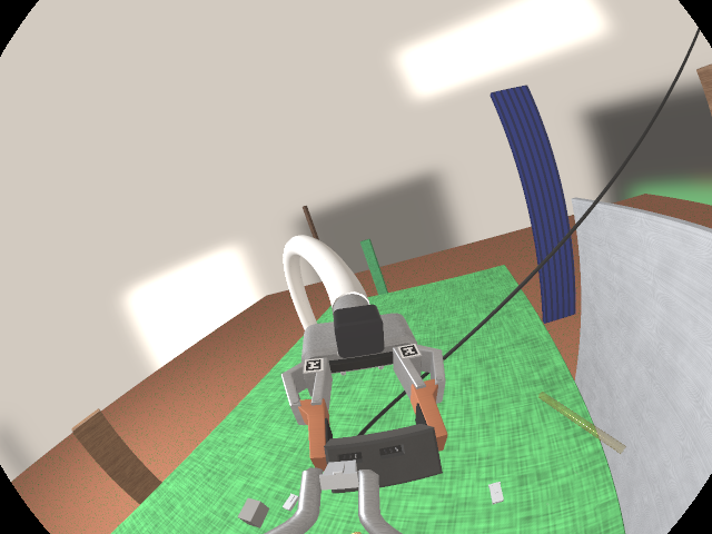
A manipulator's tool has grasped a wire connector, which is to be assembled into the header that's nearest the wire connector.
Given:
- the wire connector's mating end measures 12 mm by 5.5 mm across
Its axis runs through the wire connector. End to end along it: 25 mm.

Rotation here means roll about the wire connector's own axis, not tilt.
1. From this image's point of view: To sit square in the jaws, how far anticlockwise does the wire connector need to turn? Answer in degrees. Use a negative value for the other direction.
-7.5
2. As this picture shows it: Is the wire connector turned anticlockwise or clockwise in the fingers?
anticlockwise
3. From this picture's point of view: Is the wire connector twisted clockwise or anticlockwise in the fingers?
anticlockwise
